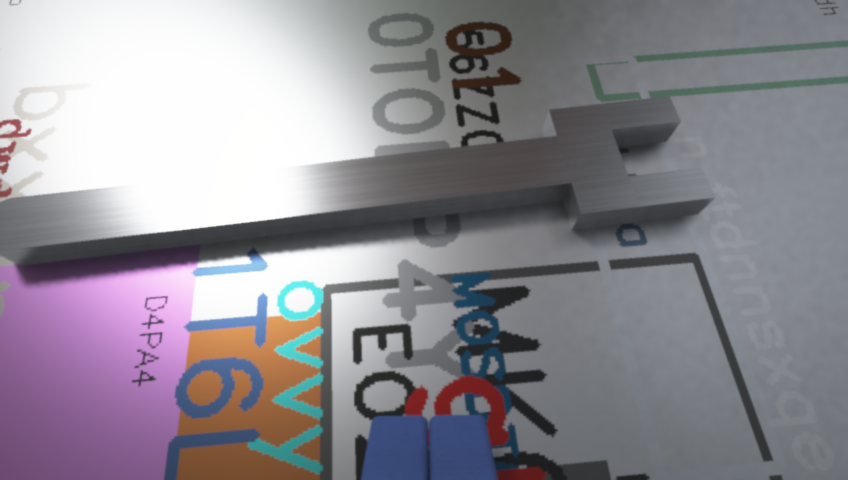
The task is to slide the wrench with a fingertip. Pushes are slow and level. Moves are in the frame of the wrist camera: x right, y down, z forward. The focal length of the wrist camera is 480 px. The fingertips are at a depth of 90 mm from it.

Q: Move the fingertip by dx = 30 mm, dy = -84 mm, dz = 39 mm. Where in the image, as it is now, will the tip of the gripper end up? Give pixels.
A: (536, 72)

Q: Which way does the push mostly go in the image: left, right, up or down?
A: up

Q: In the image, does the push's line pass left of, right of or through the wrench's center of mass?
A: Right of it

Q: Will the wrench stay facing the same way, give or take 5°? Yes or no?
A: No
